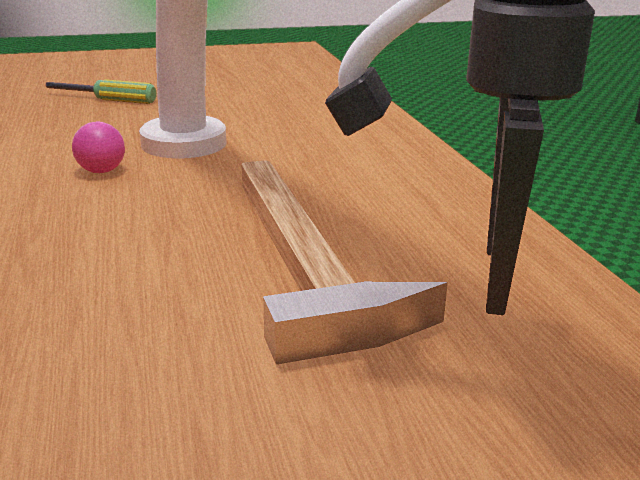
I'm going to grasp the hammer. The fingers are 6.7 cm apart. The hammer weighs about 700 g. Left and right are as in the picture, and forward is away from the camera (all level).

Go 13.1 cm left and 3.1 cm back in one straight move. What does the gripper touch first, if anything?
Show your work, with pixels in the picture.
Path of the gripper's tip: [494, 281] to [269, 306]
Height above the table: 4.2 cm to 4.2 cm
Nothing is in the way.
Answer: Nothing
